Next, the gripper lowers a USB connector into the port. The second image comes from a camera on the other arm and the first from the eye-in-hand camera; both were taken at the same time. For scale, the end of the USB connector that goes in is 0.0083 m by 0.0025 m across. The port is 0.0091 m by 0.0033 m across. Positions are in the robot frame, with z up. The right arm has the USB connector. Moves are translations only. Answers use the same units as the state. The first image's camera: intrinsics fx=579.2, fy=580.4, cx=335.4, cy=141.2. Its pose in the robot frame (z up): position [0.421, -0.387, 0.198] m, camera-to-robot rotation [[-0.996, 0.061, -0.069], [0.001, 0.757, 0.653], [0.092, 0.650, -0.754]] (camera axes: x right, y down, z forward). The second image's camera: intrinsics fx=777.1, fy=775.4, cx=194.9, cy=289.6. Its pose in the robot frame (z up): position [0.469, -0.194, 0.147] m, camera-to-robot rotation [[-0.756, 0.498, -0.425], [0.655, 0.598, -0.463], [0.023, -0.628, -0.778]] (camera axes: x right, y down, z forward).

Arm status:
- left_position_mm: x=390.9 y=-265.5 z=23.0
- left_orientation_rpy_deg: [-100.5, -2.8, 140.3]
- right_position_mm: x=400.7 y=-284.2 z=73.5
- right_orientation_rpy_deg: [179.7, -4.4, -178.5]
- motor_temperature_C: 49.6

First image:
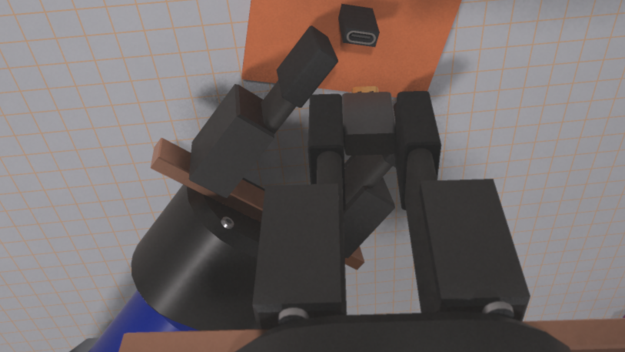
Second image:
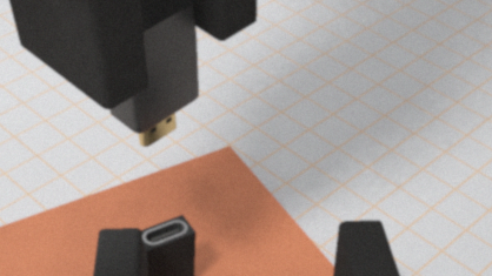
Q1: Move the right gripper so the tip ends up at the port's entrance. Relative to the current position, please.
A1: x=-2.4 y=-1.2 z=-28.9
